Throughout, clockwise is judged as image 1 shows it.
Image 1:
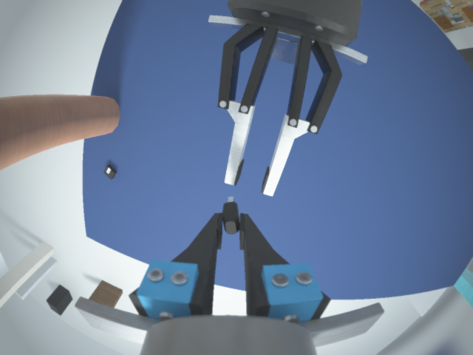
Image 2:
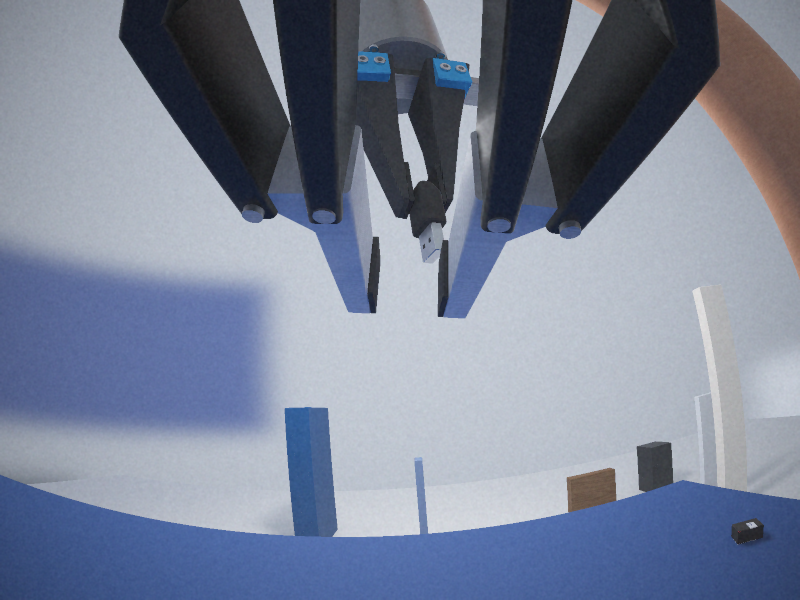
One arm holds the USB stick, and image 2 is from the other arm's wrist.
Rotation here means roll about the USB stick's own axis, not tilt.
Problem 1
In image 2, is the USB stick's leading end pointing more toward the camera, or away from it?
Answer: Toward
